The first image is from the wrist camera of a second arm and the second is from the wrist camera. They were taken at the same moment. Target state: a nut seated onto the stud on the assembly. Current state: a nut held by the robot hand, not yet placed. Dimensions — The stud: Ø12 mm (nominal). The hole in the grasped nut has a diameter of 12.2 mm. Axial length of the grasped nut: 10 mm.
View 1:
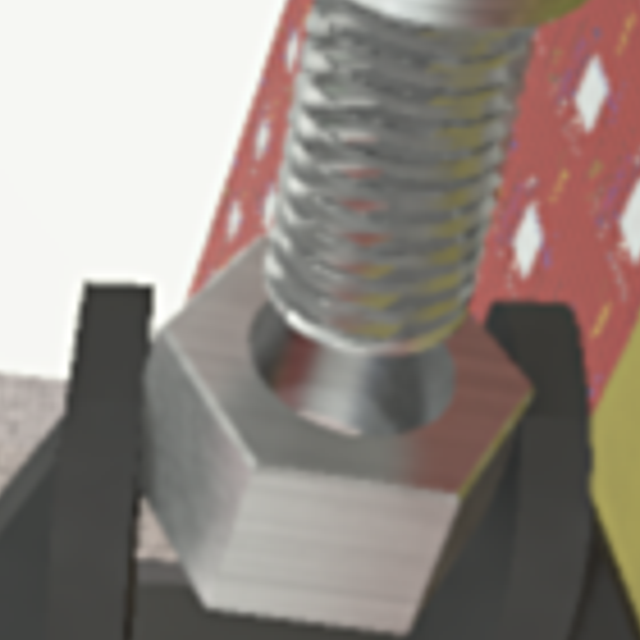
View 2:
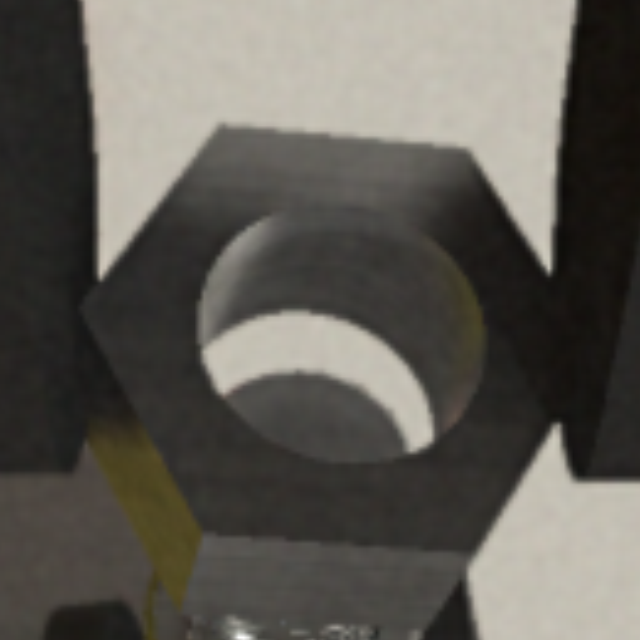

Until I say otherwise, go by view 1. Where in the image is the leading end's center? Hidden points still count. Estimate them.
[353, 355]
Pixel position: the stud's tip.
[367, 287]
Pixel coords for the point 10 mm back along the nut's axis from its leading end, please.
[308, 484]
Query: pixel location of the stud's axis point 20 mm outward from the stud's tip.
[312, 549]
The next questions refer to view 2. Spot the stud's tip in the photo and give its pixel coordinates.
[300, 472]
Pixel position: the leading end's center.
[305, 429]
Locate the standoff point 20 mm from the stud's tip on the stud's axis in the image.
[324, 275]
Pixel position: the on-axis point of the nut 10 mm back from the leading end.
[342, 332]
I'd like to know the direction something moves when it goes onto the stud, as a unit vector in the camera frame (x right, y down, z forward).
[-0.02, 0.40, 0.91]
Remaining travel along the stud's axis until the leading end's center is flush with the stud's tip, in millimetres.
5.0 mm
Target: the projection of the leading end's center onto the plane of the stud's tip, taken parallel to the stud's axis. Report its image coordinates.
[300, 470]
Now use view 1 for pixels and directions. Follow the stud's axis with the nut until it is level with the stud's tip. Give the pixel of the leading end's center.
[367, 286]
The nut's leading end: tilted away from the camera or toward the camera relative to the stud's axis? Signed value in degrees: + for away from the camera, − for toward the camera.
0.9
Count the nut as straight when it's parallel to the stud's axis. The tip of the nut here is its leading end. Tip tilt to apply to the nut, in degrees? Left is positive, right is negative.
+6.1°
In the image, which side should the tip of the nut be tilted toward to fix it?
Left
